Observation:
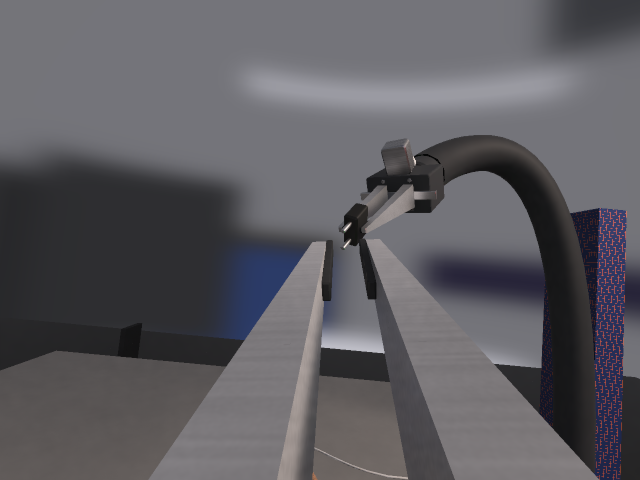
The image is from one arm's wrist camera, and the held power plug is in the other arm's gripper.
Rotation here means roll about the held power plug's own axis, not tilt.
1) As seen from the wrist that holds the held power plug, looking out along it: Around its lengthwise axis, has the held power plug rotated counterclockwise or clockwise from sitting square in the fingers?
counterclockwise
